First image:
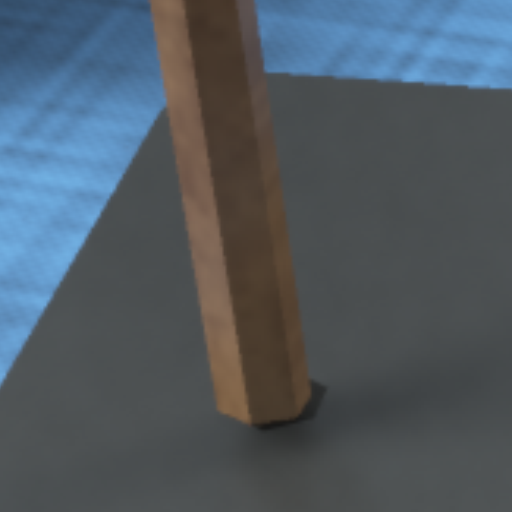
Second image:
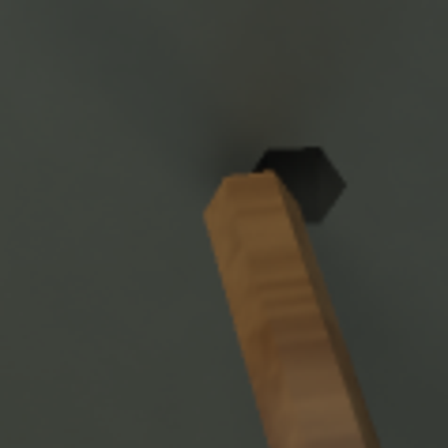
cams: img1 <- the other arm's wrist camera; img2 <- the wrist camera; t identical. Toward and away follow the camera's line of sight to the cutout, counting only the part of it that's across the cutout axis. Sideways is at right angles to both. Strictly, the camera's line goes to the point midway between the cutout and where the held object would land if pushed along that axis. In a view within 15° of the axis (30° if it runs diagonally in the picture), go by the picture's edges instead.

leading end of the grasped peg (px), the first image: (265, 406)
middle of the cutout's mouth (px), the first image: (277, 399)
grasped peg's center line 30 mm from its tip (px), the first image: (210, 53)
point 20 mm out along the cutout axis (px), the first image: (229, 195)
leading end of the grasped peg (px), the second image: (249, 206)
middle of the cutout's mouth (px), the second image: (294, 186)
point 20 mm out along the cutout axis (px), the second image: (300, 336)
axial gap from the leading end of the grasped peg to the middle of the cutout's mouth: 0.21 cm
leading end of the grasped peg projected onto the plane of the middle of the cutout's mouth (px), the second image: (249, 191)
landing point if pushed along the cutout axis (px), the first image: (270, 426)
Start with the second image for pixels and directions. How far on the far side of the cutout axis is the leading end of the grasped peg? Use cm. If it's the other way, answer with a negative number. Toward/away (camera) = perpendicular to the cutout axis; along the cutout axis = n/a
+0.04
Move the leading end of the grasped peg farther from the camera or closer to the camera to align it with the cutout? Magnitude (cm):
closer, 0.04 cm
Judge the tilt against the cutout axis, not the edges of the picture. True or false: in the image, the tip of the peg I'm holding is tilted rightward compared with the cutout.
False
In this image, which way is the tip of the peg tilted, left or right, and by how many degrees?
Left, 10 degrees
